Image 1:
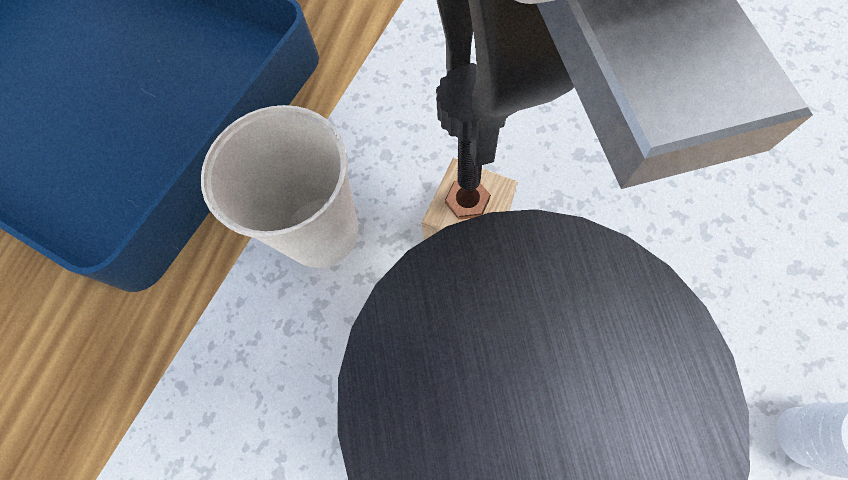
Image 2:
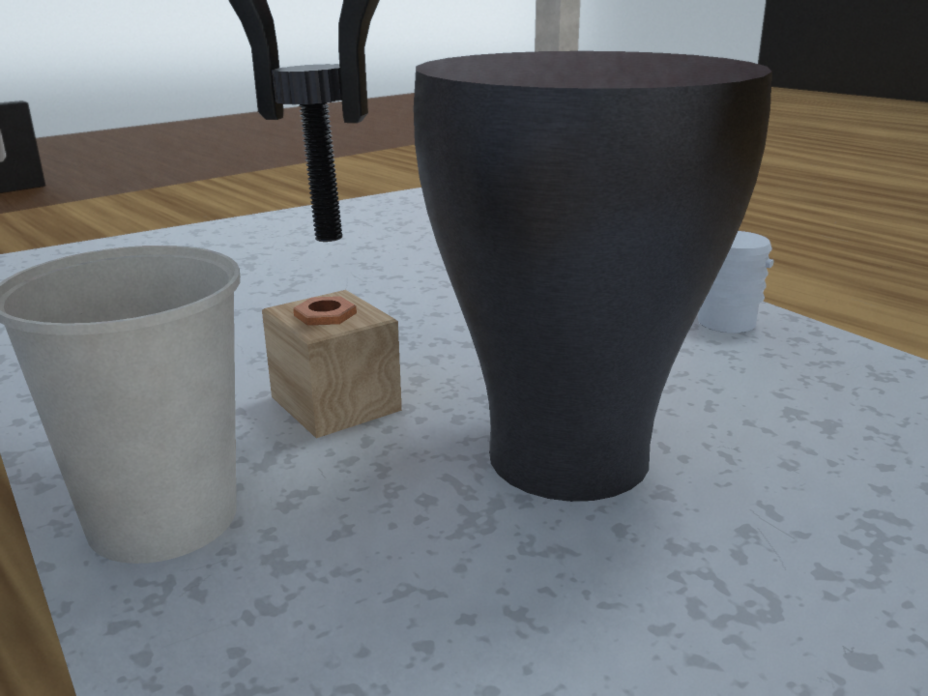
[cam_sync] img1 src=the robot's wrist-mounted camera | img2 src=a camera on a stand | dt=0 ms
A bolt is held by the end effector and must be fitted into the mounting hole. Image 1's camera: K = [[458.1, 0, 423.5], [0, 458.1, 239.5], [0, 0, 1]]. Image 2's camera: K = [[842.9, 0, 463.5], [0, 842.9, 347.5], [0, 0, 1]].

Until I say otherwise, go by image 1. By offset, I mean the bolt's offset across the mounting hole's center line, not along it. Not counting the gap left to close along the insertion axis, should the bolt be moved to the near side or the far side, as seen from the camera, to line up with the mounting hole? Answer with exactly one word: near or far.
far
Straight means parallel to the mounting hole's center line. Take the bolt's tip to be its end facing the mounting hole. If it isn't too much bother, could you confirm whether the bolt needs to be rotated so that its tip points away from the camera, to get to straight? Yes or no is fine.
Yes
